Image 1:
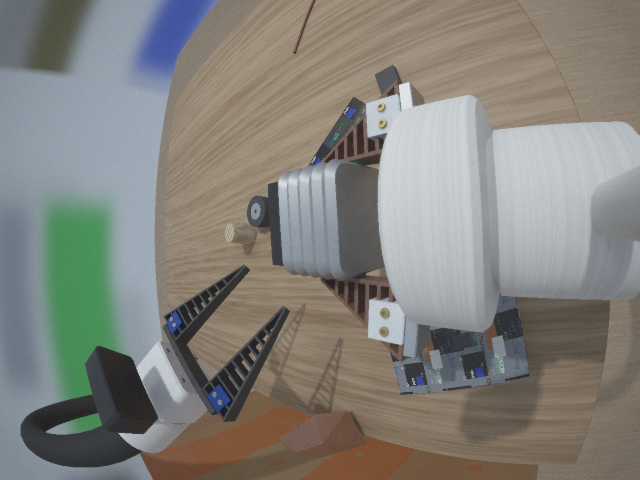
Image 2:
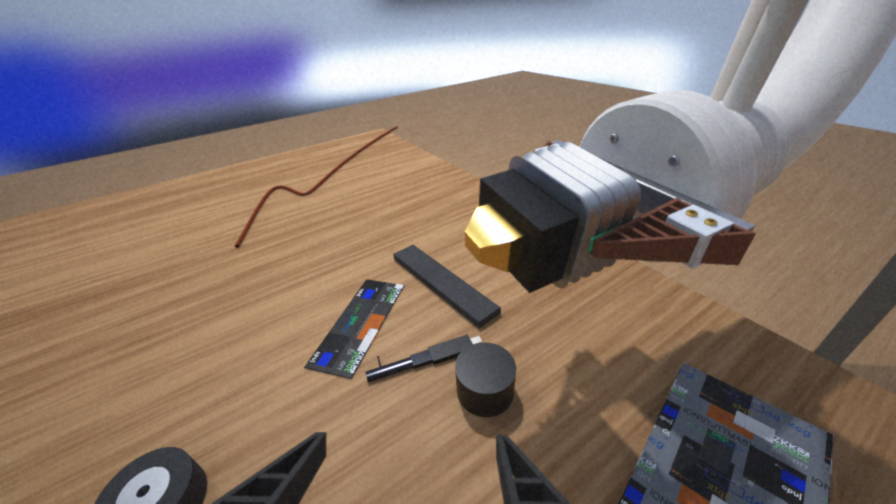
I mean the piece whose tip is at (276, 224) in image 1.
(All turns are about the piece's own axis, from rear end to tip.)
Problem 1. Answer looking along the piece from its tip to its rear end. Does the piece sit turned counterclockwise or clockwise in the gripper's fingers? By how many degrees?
Clockwise, 5°
